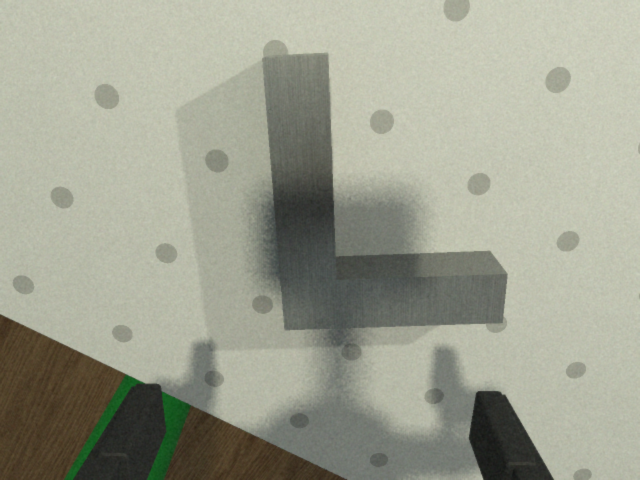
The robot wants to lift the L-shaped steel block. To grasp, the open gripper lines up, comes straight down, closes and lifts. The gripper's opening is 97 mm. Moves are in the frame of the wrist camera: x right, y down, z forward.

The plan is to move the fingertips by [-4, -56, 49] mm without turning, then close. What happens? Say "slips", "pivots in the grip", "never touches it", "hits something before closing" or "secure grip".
secure grip

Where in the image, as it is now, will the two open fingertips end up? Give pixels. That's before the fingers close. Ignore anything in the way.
[190, 232] and [426, 237]

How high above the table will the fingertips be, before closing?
14 mm

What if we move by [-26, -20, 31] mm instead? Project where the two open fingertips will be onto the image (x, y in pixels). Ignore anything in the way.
[119, 328] and [377, 334]

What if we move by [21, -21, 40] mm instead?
[249, 322] and [496, 327]

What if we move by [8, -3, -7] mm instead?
[182, 405] and [504, 412]

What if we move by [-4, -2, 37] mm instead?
[182, 370] and [431, 376]
